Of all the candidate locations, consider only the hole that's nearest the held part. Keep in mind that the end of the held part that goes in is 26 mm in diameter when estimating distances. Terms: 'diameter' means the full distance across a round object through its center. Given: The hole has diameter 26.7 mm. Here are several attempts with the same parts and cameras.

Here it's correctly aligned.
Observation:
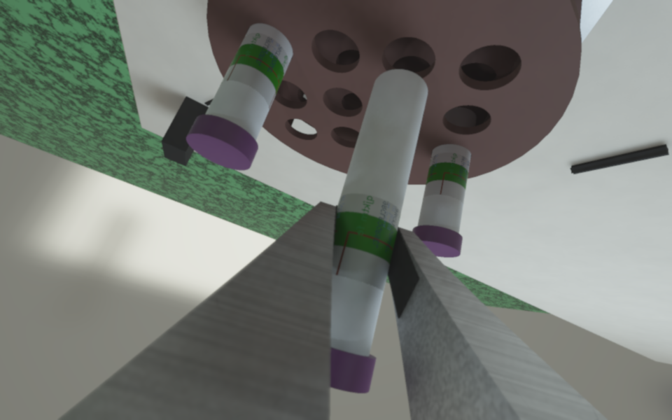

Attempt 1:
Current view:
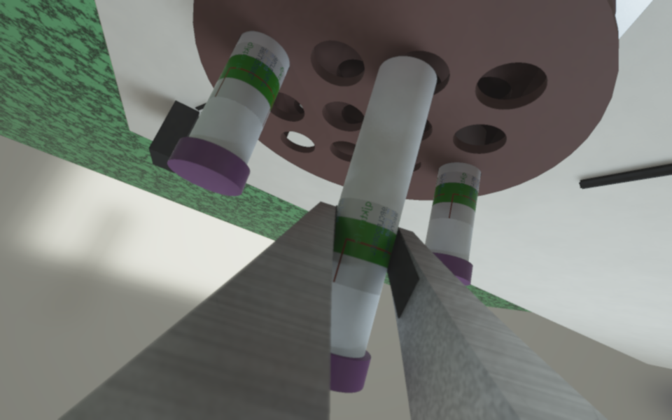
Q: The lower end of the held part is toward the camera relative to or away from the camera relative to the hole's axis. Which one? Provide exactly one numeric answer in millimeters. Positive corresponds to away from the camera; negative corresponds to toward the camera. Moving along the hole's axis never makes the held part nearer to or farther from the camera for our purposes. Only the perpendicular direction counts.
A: -1
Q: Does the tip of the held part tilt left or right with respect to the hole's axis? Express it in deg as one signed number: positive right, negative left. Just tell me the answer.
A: 1
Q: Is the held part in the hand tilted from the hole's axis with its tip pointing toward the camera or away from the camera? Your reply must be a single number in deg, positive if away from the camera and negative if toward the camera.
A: -8
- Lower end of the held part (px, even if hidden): (407, 75)
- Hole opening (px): (418, 76)
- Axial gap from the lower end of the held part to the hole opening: 2 mm

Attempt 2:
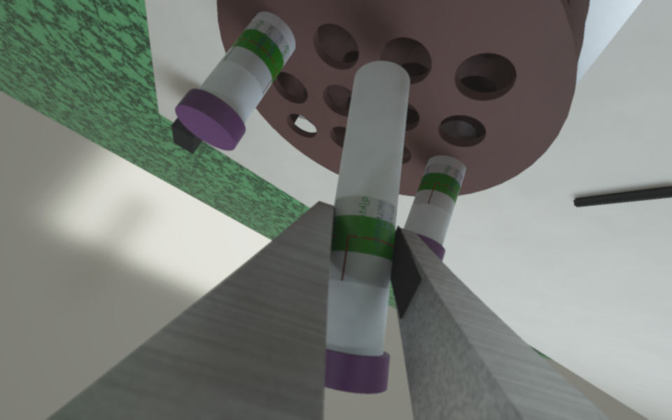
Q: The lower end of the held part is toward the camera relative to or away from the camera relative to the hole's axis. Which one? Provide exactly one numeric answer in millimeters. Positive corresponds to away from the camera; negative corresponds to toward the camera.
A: -2
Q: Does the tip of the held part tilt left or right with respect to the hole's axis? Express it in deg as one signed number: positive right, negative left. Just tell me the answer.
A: -16
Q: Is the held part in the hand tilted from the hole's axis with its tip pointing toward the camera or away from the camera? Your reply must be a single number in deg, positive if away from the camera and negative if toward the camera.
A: -3
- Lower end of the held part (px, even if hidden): (381, 80)
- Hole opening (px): (405, 62)
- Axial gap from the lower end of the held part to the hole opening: 19 mm

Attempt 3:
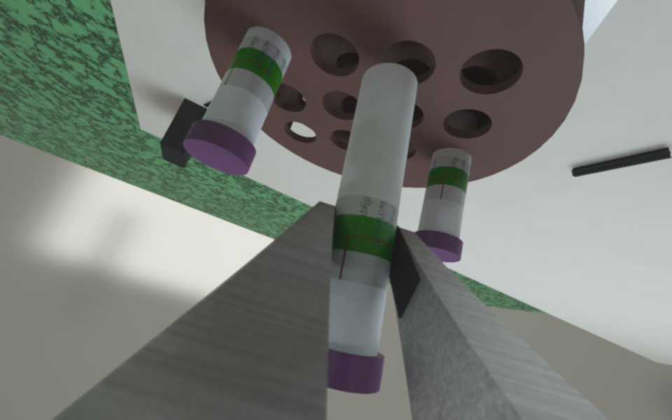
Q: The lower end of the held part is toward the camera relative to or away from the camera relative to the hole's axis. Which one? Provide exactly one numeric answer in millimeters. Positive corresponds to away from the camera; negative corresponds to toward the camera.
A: -2
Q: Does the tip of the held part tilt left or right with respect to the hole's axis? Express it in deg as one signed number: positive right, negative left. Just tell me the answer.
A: -4
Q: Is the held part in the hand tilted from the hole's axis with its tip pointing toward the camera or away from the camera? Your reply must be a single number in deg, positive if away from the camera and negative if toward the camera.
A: -2
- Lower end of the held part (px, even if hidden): (389, 82)
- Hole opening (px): (407, 64)
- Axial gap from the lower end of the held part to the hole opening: 16 mm
